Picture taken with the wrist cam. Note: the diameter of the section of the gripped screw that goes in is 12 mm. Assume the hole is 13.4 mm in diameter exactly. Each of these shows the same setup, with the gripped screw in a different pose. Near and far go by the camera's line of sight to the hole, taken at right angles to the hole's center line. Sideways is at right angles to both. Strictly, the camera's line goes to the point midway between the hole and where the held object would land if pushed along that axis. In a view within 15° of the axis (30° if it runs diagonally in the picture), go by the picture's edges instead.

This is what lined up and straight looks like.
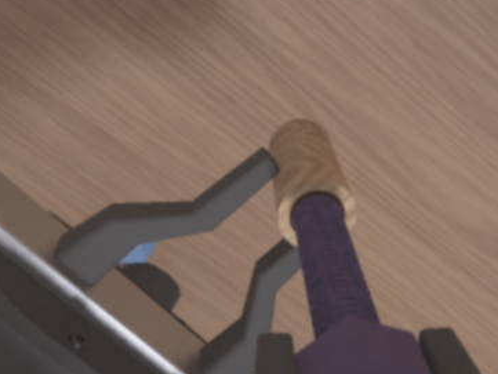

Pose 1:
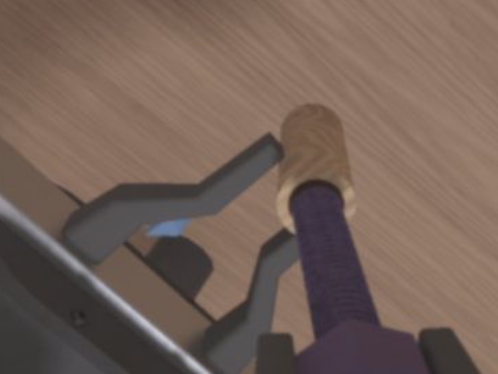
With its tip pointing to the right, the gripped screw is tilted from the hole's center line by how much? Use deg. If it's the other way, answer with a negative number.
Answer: -5
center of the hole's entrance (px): [316, 204]
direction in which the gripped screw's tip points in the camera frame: [-0.04, -0.50, 0.86]

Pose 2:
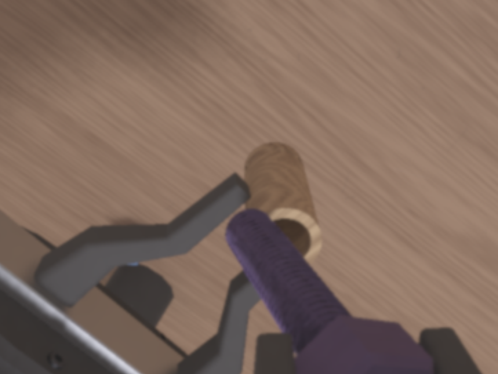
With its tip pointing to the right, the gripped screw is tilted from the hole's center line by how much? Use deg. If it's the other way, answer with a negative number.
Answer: -16
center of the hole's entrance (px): [284, 242]
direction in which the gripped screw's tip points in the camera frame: [-0.30, -0.41, 0.86]

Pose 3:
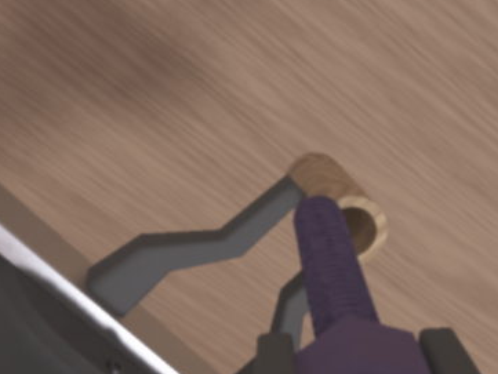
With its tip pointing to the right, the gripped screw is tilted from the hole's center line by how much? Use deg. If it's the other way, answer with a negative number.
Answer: 5
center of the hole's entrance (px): [350, 232]
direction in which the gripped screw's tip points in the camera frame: [-0.03, -0.47, 0.88]

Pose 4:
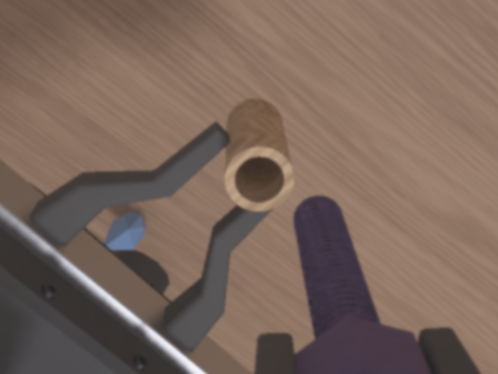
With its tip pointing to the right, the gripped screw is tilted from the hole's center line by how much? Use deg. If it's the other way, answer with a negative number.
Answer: 0
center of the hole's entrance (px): [259, 179]
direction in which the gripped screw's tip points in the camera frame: [-0.03, -0.47, 0.88]

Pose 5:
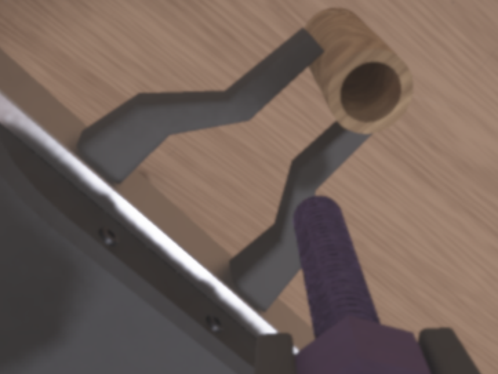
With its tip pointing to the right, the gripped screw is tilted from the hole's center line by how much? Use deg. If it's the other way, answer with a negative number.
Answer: 1
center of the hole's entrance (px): [370, 92]
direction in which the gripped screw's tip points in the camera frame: [-0.03, -0.47, 0.88]

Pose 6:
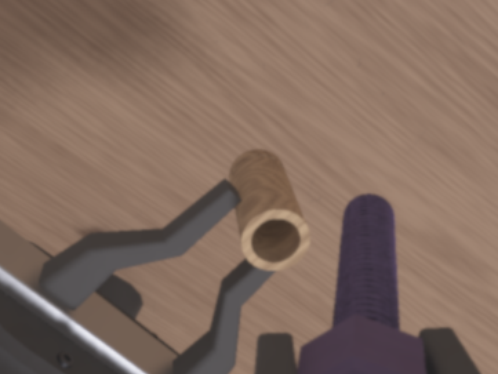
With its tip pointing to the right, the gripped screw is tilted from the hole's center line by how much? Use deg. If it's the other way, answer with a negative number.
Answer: 15
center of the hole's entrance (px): [275, 240]
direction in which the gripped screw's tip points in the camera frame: [0.16, -0.47, 0.87]

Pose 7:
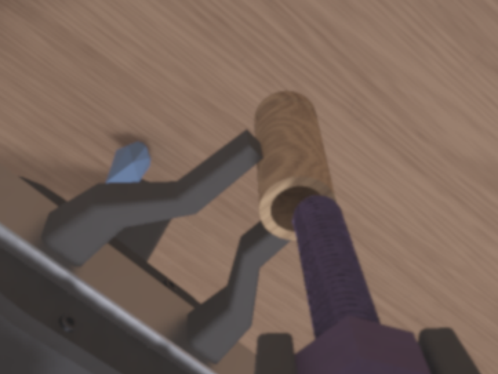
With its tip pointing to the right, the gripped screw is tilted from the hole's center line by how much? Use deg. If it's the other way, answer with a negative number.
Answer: -2
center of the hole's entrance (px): [298, 209]
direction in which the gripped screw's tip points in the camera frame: [-0.03, -0.47, 0.88]
